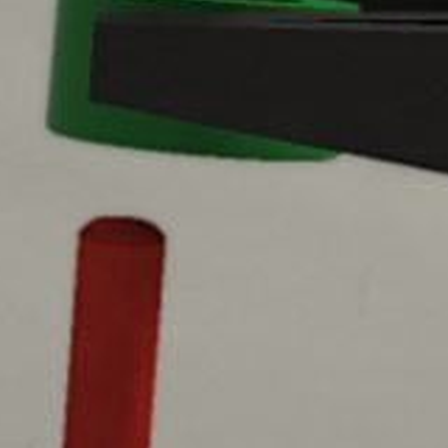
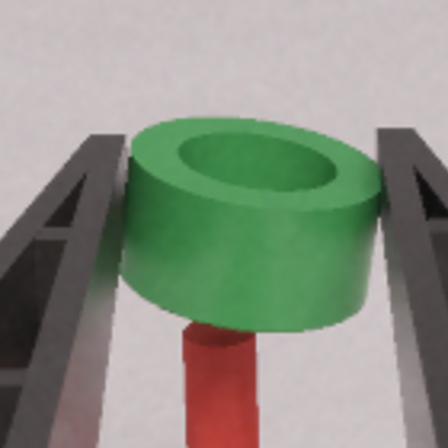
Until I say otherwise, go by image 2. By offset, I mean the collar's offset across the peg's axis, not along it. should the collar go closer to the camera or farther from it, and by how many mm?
farther from the camera, 4 mm

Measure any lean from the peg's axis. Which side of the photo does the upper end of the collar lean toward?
The right.

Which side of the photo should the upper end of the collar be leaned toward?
The left.

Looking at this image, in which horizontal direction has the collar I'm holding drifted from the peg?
To the right.
